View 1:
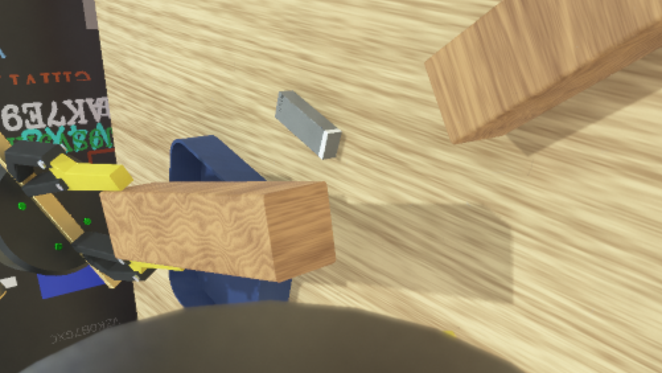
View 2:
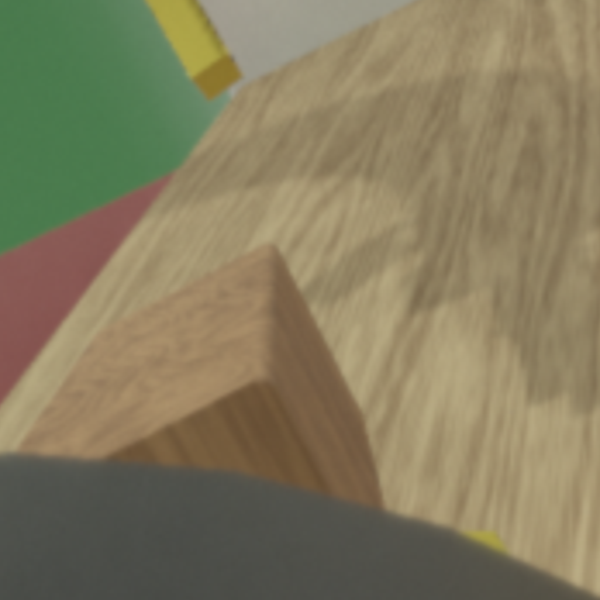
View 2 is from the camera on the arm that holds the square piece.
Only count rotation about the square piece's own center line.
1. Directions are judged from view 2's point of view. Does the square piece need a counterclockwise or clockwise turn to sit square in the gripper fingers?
Clockwise
